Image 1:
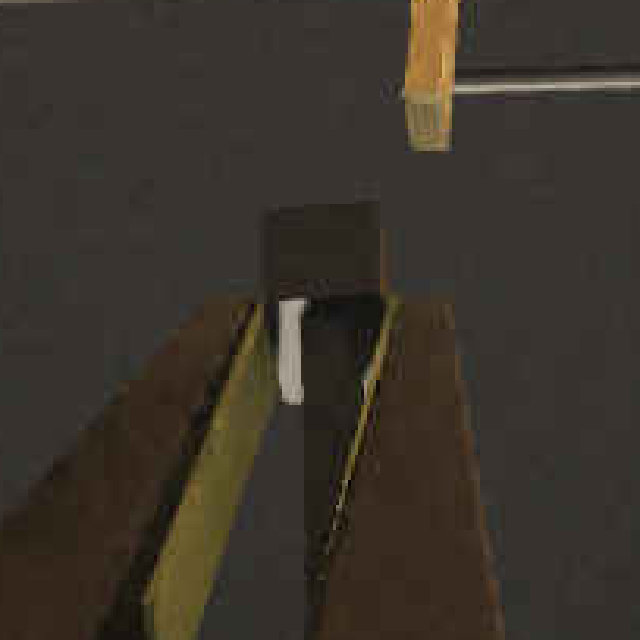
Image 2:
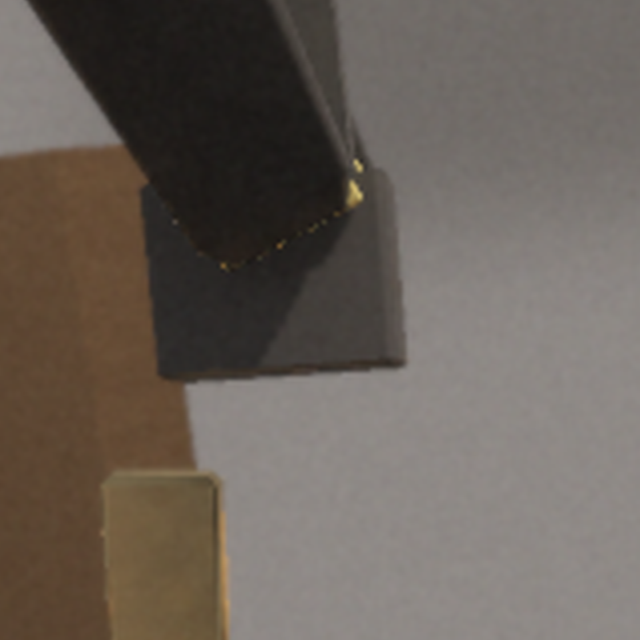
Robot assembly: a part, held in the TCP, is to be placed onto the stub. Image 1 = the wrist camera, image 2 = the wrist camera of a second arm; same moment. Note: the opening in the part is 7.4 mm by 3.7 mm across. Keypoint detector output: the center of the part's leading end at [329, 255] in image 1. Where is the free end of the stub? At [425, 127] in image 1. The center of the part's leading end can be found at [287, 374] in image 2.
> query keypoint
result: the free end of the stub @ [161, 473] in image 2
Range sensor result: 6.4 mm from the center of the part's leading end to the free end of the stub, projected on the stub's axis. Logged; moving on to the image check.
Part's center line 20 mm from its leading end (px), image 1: [334, 457]
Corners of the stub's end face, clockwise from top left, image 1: [409, 102], [436, 102], [442, 151], [416, 151]
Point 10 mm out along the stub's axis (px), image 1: [418, 226]
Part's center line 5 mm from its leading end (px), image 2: [278, 279]
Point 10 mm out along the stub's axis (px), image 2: [152, 296]
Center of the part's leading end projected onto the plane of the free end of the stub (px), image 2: [291, 493]
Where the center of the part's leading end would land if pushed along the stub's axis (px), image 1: [336, 193]

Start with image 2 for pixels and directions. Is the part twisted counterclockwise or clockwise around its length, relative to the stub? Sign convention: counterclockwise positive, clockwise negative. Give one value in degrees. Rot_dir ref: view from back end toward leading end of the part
0

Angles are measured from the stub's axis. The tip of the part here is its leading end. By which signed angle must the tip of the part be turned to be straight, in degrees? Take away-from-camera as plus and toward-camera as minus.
+7°

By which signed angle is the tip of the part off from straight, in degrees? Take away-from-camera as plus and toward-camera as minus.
-7°

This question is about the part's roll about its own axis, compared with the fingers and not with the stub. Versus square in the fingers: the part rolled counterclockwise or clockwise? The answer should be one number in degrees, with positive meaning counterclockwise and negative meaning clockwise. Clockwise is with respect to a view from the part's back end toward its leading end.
0

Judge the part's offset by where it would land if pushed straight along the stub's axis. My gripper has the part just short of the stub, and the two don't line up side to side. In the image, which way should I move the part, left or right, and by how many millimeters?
Left, 7.2 mm

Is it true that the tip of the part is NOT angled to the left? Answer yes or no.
yes

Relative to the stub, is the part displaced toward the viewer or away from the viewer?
Toward the viewer

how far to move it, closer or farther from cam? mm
farther, 9.2 mm
